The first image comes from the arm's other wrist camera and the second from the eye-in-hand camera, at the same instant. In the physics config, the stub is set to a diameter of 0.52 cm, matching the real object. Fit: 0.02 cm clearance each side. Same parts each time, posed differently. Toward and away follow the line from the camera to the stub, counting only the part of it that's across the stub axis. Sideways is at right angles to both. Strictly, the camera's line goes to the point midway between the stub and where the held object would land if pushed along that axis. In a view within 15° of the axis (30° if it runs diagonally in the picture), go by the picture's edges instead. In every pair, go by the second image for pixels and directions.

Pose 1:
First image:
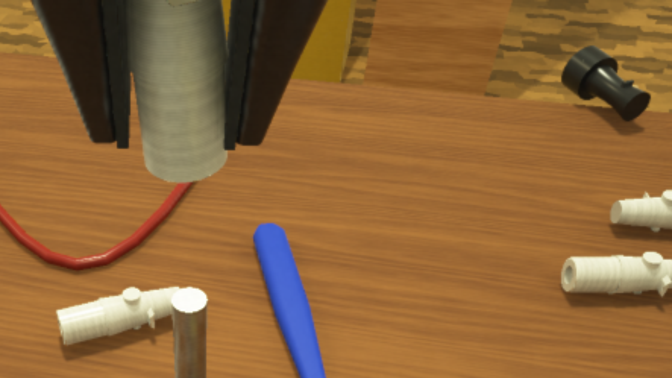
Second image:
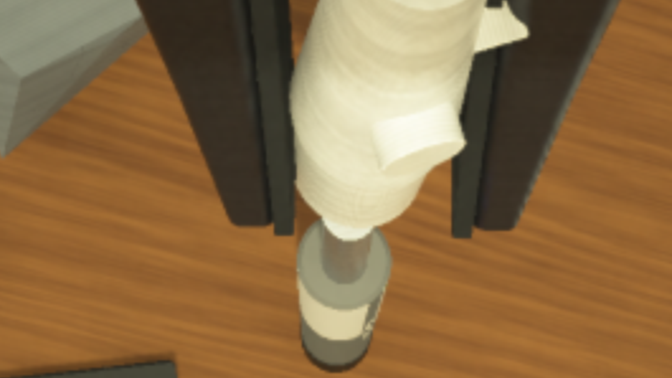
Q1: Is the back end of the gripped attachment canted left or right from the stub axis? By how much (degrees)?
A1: 3° right
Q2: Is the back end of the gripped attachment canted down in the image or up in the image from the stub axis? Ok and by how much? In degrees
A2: 1° up
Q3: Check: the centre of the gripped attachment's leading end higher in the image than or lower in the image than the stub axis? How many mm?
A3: 1 mm lower
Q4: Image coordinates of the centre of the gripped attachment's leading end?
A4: [357, 158]
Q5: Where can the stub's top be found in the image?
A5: [349, 211]
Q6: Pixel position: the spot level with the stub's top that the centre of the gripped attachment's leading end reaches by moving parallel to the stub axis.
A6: [350, 224]
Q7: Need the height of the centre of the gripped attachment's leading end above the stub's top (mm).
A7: 23

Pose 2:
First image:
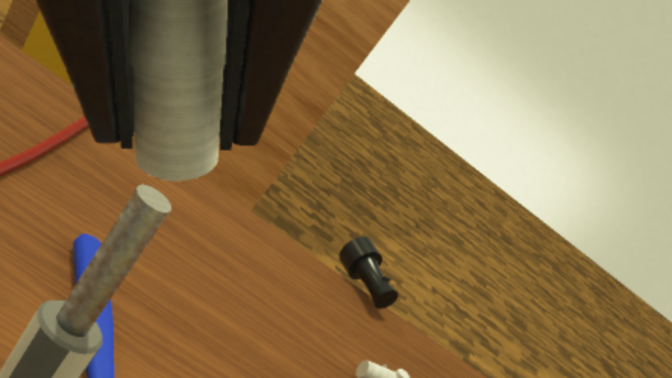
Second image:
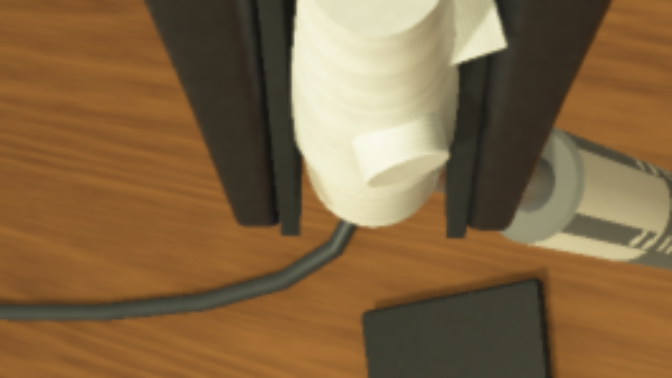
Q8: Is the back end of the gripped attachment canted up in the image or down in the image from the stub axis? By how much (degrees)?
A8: 14° up
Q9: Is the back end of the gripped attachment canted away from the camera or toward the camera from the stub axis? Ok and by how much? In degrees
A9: 29° toward
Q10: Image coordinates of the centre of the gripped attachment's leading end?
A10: [373, 156]
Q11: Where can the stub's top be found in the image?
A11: [408, 149]
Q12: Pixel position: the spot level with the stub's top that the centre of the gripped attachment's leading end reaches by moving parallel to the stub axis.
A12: [409, 165]
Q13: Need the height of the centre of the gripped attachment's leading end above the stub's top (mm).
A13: 6

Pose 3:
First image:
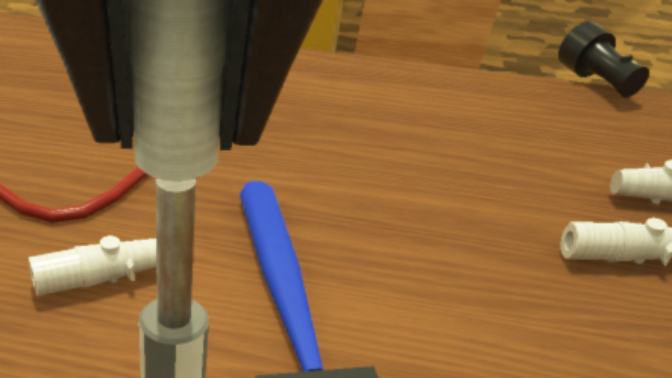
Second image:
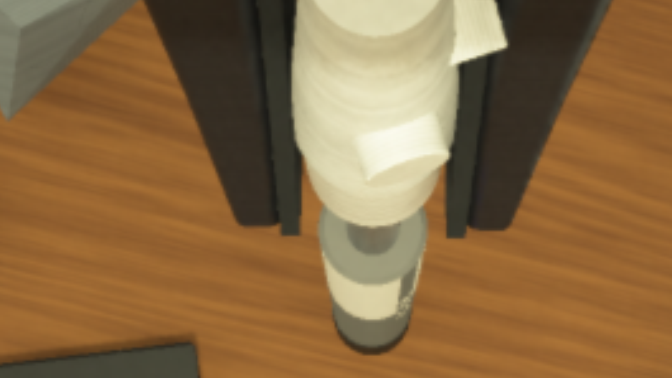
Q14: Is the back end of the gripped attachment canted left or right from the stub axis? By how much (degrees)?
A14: 0°
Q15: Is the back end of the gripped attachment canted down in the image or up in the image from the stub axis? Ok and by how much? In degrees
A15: 0°
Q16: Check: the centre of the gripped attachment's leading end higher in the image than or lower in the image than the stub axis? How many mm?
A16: 0 mm
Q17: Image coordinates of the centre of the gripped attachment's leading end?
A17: [373, 156]
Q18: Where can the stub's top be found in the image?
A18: [373, 166]
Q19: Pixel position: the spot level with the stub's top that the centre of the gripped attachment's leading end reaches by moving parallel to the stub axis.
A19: [373, 166]
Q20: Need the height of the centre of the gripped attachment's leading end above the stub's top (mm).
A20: 3

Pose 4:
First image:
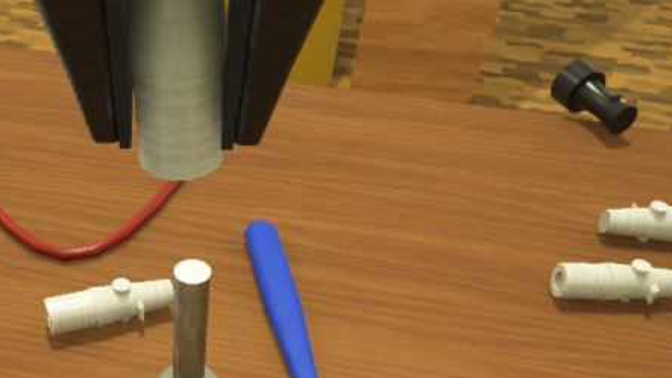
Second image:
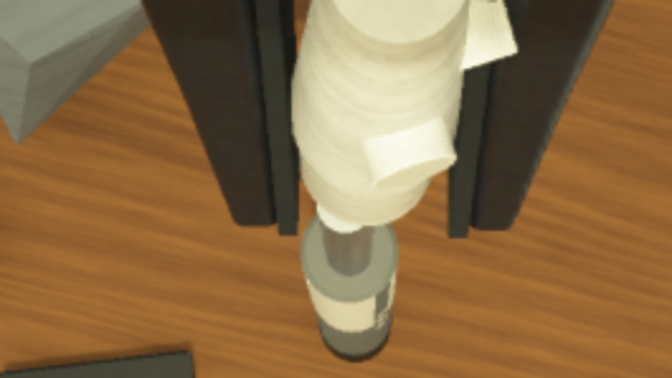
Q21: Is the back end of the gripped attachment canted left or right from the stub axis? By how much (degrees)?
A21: 3° right
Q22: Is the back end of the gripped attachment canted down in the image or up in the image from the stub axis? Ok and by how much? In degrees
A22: 1° down
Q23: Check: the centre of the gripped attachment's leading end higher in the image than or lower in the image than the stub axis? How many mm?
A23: 0 mm
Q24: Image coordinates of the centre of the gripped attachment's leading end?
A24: [366, 155]
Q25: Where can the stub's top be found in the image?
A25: [345, 202]
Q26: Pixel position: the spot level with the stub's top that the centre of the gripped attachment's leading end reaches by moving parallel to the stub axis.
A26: [366, 206]
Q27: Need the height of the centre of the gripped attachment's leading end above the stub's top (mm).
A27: 18
